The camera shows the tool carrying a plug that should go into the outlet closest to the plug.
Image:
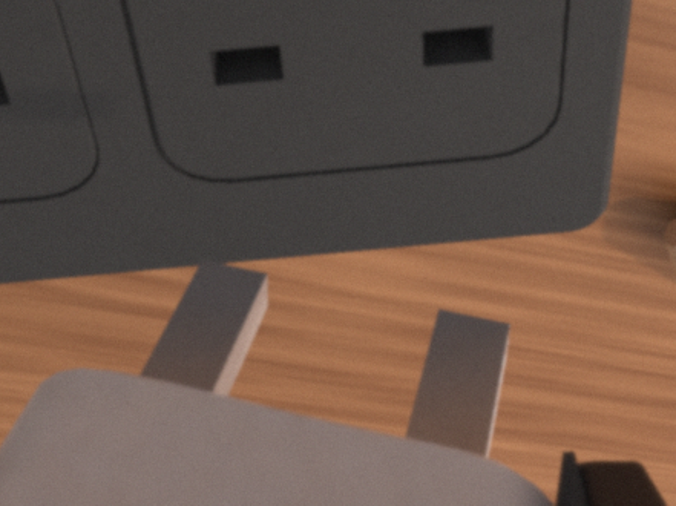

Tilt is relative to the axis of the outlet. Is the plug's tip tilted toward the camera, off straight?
No.
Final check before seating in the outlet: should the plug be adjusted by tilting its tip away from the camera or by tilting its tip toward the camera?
It should be adjusted by tilting its tip 14° toward the camera.
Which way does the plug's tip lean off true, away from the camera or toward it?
Away
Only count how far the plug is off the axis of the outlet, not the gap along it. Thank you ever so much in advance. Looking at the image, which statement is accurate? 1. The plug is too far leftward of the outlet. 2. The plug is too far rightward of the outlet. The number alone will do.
1
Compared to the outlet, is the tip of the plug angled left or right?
Right.
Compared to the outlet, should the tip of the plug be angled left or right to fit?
Left.
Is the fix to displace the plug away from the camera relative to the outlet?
No
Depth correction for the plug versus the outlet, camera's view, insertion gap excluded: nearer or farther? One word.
nearer
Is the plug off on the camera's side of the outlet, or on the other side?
the other side
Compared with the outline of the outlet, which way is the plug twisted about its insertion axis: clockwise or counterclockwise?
It's twisted clockwise.
